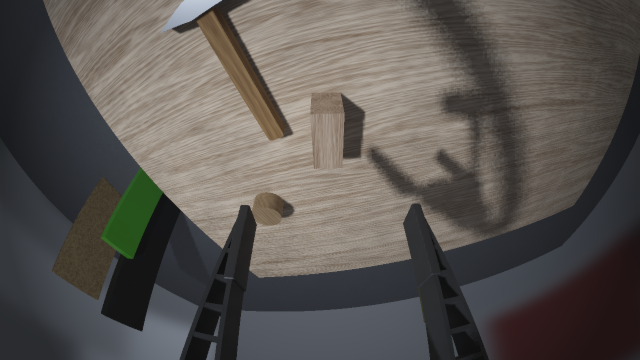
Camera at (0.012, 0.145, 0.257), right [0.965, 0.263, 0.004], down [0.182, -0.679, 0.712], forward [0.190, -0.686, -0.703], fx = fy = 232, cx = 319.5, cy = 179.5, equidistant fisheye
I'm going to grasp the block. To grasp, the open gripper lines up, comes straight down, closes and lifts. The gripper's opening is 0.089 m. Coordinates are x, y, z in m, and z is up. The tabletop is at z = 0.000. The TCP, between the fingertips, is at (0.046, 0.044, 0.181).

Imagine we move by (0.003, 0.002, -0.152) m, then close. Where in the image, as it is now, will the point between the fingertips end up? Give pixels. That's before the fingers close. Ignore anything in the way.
(328, 95)

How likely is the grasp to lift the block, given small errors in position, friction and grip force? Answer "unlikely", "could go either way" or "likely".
could go either way
